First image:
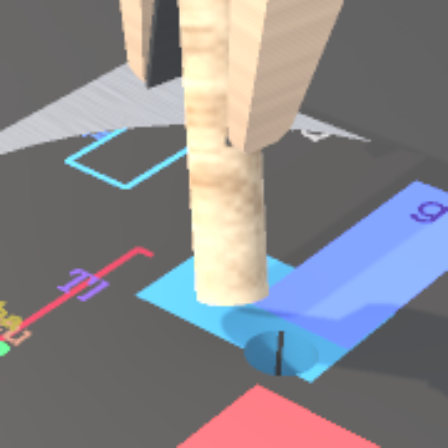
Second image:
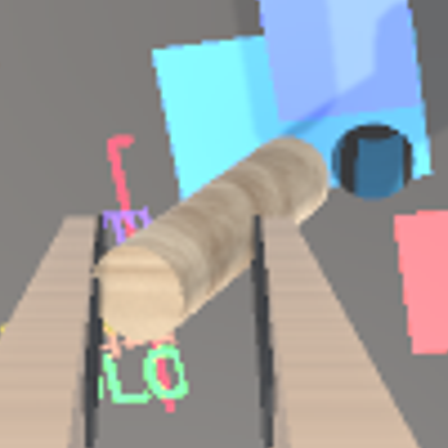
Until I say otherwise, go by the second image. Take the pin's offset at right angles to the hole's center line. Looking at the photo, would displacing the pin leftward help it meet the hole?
No
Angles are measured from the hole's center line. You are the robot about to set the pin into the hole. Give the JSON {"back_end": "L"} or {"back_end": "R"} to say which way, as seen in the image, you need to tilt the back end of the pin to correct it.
{"back_end": "R"}
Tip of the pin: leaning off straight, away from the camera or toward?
Away
